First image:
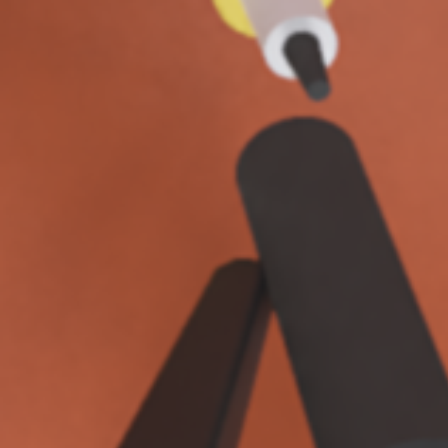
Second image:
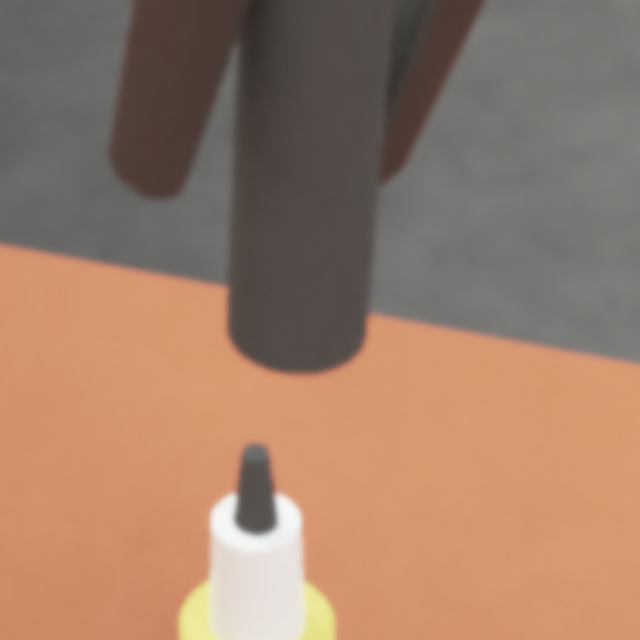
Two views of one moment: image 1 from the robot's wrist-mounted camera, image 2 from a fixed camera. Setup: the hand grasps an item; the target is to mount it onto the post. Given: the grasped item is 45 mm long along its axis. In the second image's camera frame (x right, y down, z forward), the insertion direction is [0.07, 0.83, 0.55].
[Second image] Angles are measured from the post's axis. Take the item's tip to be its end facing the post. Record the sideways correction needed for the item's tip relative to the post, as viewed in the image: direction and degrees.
Right, 2.6°
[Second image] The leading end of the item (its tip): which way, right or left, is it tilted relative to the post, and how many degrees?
Left, 2.6°
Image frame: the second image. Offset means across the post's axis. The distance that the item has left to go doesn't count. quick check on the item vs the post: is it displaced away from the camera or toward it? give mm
away from the camera, 3.4 mm
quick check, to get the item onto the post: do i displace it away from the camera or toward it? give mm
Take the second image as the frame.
toward the camera, 3.4 mm
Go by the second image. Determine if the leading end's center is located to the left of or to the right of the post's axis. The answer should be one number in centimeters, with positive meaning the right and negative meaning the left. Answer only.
0.36
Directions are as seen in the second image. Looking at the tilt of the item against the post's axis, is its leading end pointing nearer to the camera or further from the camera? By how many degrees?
further, 1.1 deg
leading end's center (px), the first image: (297, 167)
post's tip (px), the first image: (319, 91)
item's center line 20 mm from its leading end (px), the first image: (341, 294)
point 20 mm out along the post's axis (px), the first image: (368, 210)
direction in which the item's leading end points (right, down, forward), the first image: [-0.31, -0.66, 0.69]
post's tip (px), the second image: (255, 451)
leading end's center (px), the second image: (296, 331)
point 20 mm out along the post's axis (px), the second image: (253, 275)
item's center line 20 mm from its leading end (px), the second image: (307, 151)
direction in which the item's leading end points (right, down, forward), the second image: [0.03, 0.82, 0.57]
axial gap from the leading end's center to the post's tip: 1.11 cm
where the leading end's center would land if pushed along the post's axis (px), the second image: (296, 427)
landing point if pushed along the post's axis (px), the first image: (273, 102)
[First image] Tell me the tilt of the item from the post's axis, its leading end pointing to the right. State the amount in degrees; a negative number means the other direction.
0.8
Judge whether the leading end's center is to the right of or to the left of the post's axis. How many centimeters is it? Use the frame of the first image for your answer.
left, 0.49 cm
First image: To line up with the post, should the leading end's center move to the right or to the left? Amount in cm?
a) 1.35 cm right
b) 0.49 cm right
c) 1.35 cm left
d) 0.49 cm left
b
